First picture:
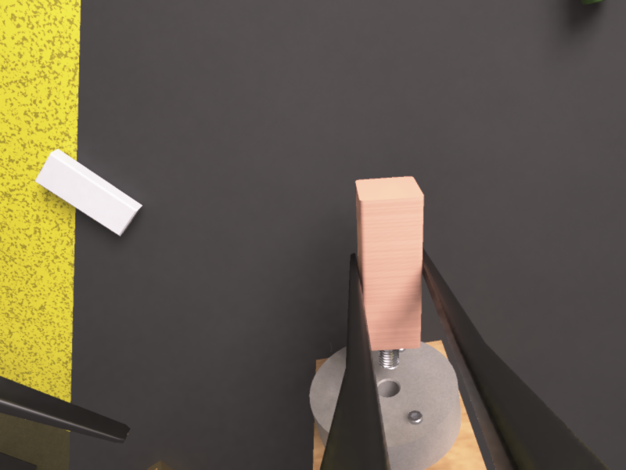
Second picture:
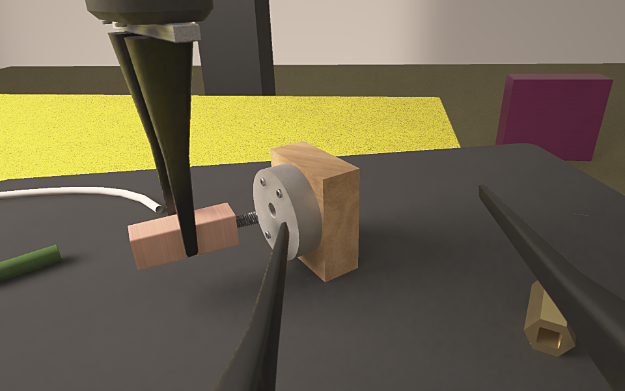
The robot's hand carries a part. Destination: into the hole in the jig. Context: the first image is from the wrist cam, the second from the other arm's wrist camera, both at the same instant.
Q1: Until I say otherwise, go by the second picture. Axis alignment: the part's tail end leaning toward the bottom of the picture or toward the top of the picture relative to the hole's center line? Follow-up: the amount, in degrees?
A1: Up, 4 deg

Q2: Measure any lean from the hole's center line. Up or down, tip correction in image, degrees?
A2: Up 4°

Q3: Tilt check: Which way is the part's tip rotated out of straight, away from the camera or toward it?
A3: The tip is rotated 7° toward the camera.

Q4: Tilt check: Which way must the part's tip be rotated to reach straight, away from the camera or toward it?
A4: The tip must be rotated 7° away from the camera.

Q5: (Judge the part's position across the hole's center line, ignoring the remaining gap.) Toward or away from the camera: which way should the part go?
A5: Toward the camera

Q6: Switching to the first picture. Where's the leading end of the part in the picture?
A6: (388, 362)

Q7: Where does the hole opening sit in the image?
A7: (387, 387)

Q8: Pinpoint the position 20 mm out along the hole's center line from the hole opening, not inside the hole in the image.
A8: (379, 348)

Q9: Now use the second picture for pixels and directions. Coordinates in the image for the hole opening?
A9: (272, 210)

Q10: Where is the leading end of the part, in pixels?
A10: (256, 217)

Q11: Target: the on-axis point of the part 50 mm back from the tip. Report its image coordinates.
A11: (173, 237)

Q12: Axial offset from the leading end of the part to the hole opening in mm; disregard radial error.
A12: 9.8 mm

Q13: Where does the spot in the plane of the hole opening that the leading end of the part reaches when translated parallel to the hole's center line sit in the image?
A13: (270, 212)

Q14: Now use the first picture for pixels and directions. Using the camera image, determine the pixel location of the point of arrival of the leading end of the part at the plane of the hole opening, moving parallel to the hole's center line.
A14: (392, 381)

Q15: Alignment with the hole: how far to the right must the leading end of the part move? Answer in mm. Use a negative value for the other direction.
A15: -2.2
